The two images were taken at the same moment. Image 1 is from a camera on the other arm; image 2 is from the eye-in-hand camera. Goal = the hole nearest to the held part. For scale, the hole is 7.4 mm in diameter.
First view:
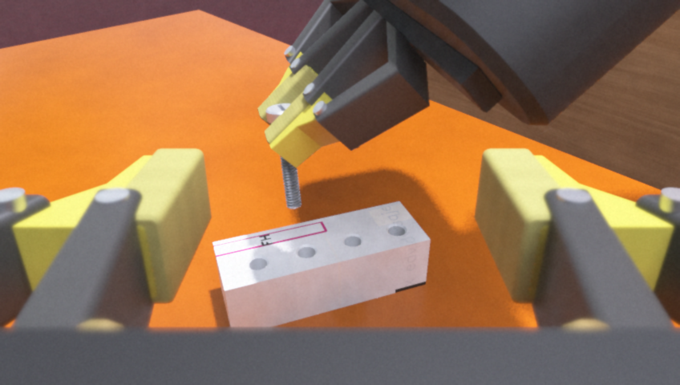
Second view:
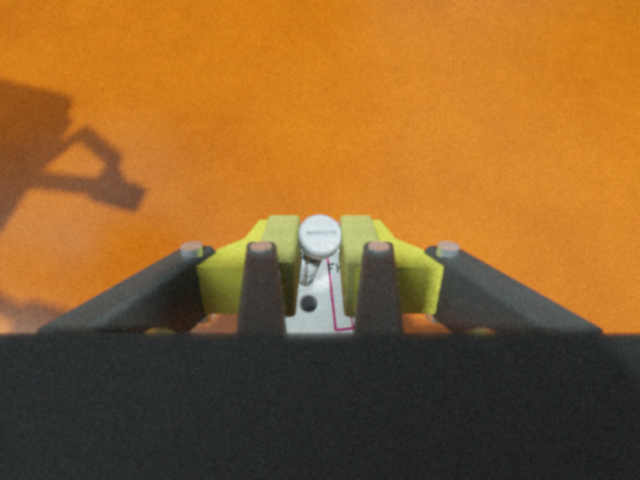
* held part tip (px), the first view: [294, 205]
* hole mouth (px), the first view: [306, 251]
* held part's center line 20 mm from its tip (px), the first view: [288, 158]
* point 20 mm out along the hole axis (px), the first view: [304, 212]
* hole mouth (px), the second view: [308, 303]
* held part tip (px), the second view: [305, 278]
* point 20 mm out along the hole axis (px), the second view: [307, 292]
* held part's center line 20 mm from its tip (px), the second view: [312, 259]
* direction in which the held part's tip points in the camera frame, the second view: [-0.14, 0.40, 0.91]
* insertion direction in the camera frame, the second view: [0.00, 0.37, 0.93]
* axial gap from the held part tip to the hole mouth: 2.44 cm
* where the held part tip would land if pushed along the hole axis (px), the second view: [307, 294]
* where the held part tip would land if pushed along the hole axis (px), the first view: [297, 253]
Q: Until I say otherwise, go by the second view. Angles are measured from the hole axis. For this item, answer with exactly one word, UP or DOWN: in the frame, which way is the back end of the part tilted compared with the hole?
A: UP
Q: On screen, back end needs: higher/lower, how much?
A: Lower, 2°
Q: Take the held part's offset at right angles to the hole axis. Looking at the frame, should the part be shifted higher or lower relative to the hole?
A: Lower
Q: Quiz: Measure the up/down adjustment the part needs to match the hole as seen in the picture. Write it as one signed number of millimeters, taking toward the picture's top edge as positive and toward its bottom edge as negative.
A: -4.0 mm
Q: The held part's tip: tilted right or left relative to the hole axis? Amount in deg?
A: left, 8°
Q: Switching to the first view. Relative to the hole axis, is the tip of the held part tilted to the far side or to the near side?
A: near side
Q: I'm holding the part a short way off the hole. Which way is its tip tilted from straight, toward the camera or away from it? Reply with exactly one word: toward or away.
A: toward
